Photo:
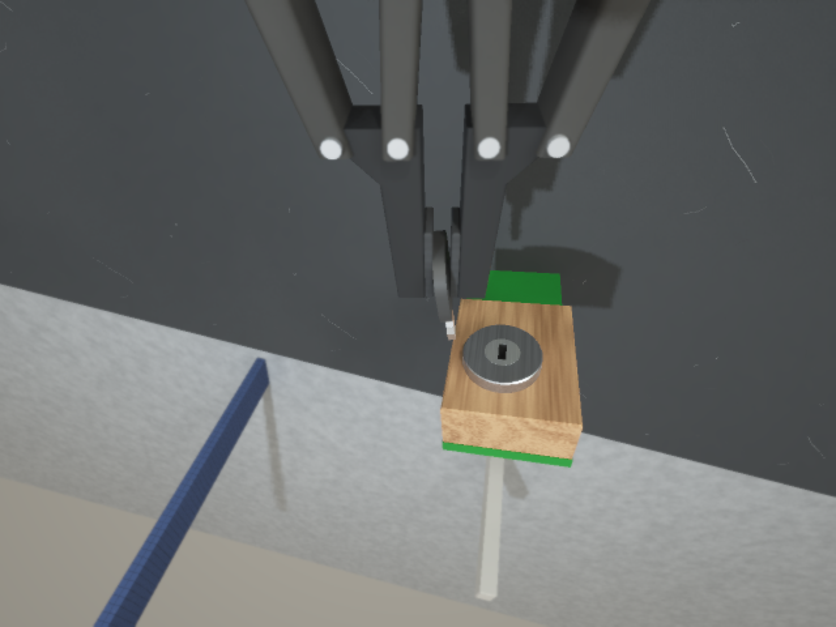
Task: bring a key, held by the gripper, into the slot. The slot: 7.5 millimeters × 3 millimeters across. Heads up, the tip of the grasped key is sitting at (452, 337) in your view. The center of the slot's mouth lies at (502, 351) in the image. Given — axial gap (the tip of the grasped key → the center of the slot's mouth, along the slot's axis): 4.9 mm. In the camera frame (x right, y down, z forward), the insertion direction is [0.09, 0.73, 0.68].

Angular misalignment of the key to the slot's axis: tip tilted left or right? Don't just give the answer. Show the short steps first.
Tip at (452, 337)
30 mm back along its center line: (443, 281)
If it were straight, that would be at (449, 275)
The difference has a component of 4.8 px left
At about 3.06 px/mm, that's 4.8 / 3.06 = 1.6 mm
Its rear end leans asin(1.6 / 30) = 3° that way, so its tip points right
Answer: right
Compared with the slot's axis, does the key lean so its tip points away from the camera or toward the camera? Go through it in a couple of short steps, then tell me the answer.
If it were straight, the key would be seen about 43° from end-on
It's seen about 38° from end-on
Its rear end leans 43 - 38 = 5° toward the camera, so its tip points away from the camera
Answer: away
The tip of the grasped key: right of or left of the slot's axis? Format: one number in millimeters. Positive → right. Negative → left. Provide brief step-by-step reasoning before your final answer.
Tip at (452, 337), slot at (502, 351)
Gap along the axis ≈ 4.9 mm
Pushed straight in, it lands at (452, 346)
Its miss has a component of 49.9 px left
Scale that way ≈ 2.66 px/mm
Offset = 49.9 / 2.66 = 18.8 mm
Answer: -18.8
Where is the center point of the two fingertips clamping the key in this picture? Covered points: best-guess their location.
(441, 283)
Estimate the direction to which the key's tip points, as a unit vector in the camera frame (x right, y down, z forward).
[0.15, 0.66, 0.74]
